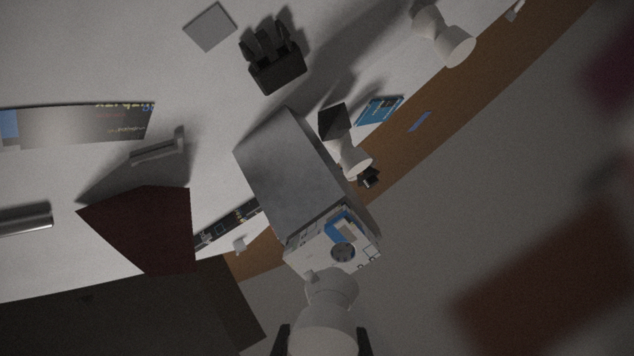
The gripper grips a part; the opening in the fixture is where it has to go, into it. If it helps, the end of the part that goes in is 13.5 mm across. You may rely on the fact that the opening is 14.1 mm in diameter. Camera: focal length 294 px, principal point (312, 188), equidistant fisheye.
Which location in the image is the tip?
(333, 276)
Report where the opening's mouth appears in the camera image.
(343, 252)
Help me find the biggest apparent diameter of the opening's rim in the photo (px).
25 px
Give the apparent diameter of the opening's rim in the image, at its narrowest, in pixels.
20 px
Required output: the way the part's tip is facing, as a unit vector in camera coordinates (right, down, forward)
[0.15, -0.37, 0.92]
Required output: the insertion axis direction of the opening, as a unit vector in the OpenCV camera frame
[0.05, -0.38, 0.92]
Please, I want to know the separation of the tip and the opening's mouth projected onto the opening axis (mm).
25 mm
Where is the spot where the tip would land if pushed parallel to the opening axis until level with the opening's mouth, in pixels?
(333, 249)
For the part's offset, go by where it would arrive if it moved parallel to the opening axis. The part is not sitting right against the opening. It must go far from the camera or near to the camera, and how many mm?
Far from the camera, by 2 mm.
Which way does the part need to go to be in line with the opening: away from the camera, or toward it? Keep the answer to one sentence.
It needs to go away from the camera.
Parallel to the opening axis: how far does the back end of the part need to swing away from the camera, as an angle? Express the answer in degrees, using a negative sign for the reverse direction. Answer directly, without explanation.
1
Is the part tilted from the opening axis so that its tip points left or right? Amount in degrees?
right, 6 degrees
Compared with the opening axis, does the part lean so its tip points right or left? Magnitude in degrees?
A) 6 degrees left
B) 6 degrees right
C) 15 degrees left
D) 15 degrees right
B
